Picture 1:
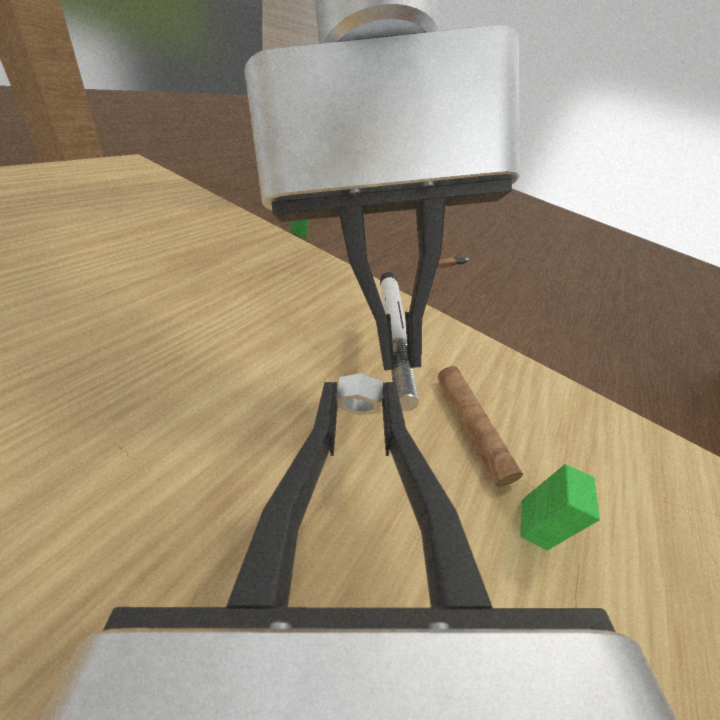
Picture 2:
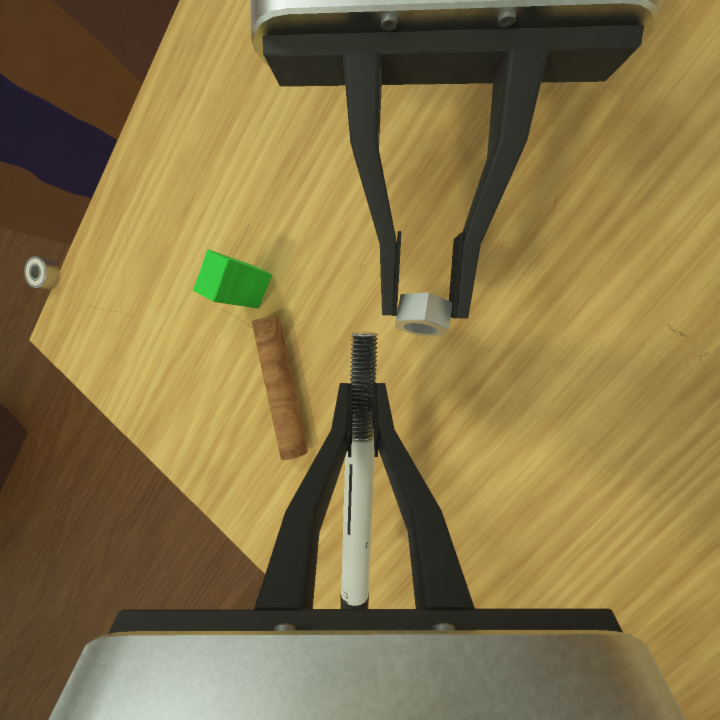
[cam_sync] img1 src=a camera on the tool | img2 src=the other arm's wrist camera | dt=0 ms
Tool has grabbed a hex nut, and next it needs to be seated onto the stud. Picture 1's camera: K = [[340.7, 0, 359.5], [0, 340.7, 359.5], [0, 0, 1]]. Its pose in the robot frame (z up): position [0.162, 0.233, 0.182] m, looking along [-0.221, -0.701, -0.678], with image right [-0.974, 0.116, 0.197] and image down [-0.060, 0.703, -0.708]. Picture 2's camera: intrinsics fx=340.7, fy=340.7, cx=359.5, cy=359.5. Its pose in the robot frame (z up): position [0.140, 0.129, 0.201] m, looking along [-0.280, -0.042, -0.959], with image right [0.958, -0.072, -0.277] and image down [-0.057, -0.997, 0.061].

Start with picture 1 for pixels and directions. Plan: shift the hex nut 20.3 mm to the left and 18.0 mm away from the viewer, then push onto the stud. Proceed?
No. That move goes the wrong way. Swing the hex nut's back end 9 degrees to the right and 20 degrees toward the viewer, pivoting on its leading end. Shift the hex nut 20.3 mm to the right and 18.0 mm away from the viewer. Then slide it straight on.
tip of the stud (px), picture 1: [406, 403]
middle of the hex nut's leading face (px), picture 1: [361, 384]
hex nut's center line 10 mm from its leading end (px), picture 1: [358, 405]
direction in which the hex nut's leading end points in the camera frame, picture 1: [0.13, -0.85, 0.52]
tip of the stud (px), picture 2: [364, 332]
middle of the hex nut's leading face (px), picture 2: [420, 328]
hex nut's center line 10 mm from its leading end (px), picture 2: [424, 303]
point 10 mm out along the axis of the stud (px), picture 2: [365, 309]
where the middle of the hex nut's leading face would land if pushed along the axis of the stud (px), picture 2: [419, 339]
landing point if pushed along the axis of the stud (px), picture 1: [361, 379]

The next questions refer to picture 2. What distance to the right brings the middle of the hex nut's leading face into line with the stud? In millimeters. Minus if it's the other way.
-22.1

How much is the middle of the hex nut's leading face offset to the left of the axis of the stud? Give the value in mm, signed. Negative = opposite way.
-22.1

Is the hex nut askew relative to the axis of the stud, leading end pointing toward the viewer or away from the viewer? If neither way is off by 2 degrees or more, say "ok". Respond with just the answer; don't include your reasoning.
toward
